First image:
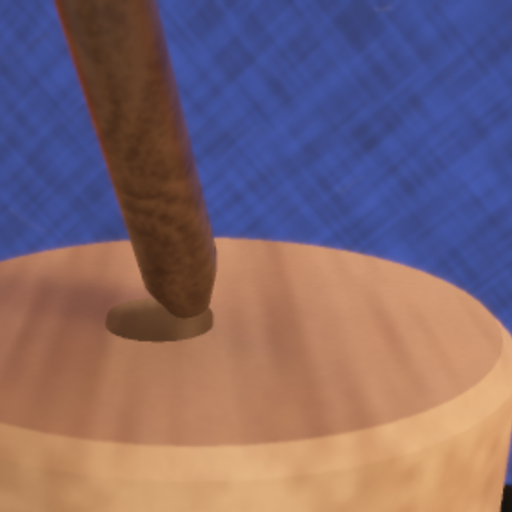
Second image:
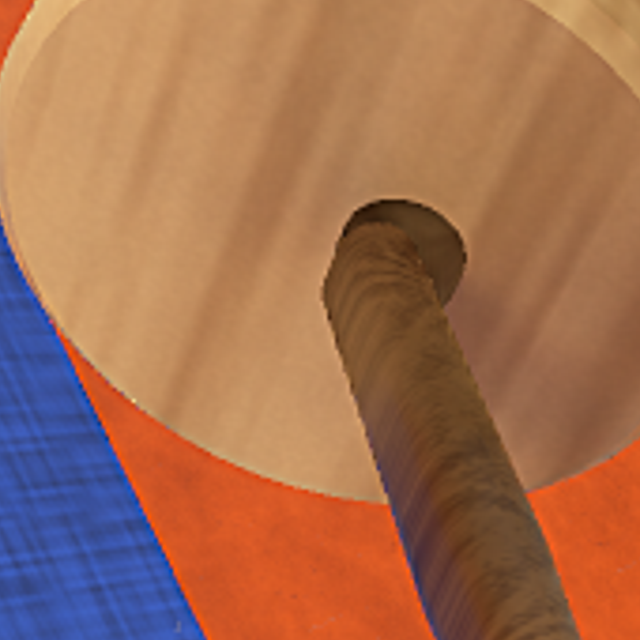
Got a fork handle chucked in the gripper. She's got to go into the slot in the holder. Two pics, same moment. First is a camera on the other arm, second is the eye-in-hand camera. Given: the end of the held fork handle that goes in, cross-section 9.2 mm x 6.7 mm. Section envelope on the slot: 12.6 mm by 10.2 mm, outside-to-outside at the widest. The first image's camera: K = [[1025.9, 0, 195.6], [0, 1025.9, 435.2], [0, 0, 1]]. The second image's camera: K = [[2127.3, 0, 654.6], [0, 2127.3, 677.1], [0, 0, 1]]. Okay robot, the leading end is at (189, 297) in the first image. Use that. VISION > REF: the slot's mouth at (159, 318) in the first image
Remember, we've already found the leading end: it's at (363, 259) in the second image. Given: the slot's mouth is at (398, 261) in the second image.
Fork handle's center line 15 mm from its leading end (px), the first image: (151, 163)
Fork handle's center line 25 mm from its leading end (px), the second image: (413, 389)
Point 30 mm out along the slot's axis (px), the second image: (322, 522)
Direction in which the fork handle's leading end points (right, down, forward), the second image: [-0.25, -0.52, 0.81]
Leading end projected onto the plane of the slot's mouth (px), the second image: (368, 242)
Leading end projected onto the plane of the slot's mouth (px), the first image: (189, 320)
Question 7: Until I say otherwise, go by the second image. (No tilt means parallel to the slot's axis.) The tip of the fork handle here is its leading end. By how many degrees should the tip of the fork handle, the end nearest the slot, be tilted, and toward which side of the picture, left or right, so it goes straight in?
14° to the right
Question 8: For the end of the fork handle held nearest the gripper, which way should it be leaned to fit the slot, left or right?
left
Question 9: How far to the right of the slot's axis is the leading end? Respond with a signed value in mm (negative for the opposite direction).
-3
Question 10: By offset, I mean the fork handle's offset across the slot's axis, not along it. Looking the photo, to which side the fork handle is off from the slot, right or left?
Left
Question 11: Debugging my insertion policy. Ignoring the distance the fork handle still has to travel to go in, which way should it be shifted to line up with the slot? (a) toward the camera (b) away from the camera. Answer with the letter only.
b
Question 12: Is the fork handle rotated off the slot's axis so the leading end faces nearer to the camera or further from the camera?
Further
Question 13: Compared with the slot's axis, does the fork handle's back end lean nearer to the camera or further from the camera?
Nearer
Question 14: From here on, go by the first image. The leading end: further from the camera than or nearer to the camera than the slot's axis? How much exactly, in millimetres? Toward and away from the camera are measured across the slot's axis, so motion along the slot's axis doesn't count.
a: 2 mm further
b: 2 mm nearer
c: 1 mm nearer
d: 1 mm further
c
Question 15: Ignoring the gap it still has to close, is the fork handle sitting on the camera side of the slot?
Yes
